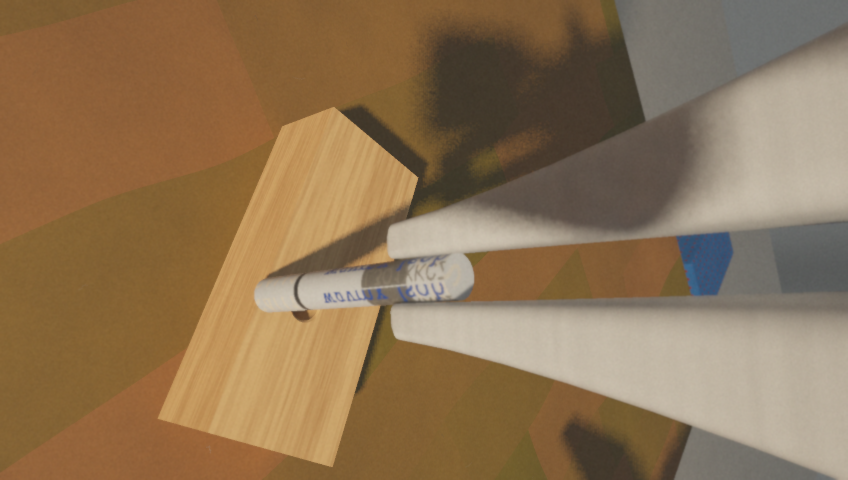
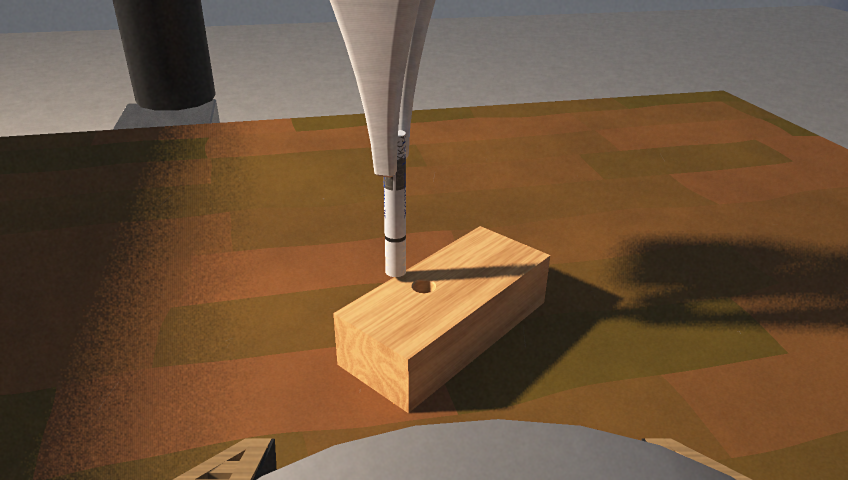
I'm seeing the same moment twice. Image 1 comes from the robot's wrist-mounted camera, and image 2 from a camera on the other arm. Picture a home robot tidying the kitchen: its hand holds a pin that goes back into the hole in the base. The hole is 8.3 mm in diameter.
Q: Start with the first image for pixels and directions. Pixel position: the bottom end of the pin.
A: (269,295)
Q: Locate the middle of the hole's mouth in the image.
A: (305,303)
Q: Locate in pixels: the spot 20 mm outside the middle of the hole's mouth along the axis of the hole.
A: (361,302)
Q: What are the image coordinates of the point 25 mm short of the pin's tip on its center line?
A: (341,287)
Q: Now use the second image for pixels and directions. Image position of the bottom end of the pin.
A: (395,271)
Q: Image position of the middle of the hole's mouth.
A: (423,286)
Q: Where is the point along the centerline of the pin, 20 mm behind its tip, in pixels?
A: (395,224)
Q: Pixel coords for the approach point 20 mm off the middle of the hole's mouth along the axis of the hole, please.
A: (424,239)
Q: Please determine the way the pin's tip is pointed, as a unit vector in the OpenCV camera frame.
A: [-0.01, 0.88, 0.48]
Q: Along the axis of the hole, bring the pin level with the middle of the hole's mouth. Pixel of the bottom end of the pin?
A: (395,277)
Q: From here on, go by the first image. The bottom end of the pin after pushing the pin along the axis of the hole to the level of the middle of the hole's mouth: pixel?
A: (263,295)
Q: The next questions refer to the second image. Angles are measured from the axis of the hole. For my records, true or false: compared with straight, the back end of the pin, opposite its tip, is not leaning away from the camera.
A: False
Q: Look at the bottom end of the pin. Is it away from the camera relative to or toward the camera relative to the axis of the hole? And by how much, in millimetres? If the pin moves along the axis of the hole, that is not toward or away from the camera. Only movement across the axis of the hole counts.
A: away, 6 mm
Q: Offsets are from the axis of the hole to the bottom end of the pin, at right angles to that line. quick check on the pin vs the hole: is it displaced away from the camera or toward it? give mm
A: away from the camera, 6 mm
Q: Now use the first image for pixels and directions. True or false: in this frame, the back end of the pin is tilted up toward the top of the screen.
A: True
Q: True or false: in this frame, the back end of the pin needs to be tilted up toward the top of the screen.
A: False
